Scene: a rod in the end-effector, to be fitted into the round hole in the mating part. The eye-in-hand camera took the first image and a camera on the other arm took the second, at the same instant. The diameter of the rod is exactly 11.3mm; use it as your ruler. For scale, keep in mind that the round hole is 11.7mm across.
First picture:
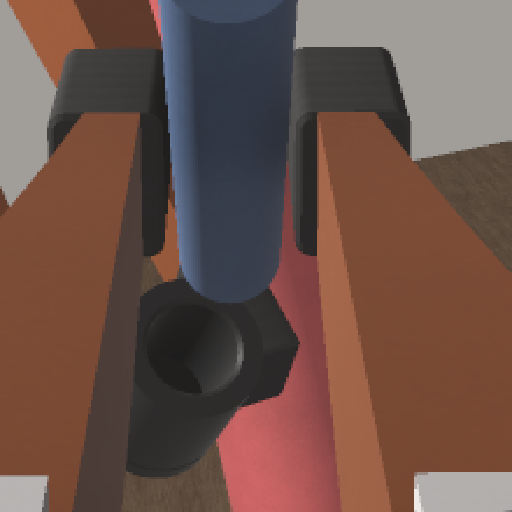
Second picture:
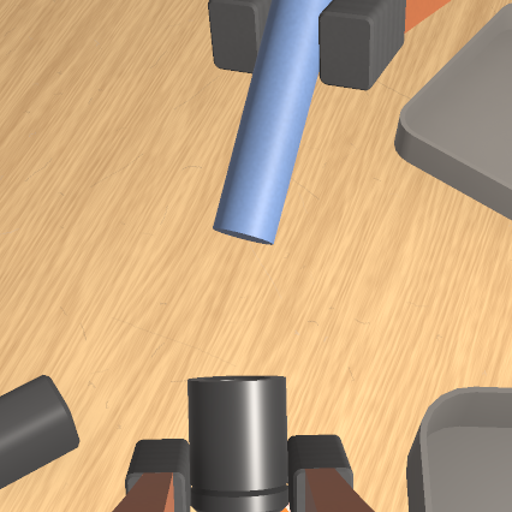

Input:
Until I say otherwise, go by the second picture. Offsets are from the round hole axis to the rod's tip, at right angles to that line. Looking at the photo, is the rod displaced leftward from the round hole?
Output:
No
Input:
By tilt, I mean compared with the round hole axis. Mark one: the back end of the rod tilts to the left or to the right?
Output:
right
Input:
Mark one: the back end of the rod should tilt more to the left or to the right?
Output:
left
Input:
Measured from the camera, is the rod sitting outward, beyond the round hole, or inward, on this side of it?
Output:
Inward
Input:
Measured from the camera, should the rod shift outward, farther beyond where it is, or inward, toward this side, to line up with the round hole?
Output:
Outward
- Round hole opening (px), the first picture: [193, 346]
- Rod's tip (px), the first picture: [229, 253]
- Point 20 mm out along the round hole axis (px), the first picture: [235, 280]
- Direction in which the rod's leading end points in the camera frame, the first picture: [0.00, 0.50, 0.87]
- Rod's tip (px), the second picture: [242, 236]
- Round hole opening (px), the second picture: [236, 378]
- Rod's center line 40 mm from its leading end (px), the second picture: [300, 16]
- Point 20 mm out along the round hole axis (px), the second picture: [234, 268]
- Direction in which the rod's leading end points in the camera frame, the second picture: [-0.25, 0.97, 0.05]
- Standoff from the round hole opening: 25.5 mm
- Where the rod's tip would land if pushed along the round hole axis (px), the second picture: [246, 378]
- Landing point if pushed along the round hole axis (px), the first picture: [176, 340]
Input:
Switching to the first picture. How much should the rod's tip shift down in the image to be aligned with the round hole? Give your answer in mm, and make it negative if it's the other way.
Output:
0.5
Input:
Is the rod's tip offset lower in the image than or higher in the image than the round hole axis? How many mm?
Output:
Higher, 0.5 mm
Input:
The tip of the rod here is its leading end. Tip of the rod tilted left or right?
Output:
Right
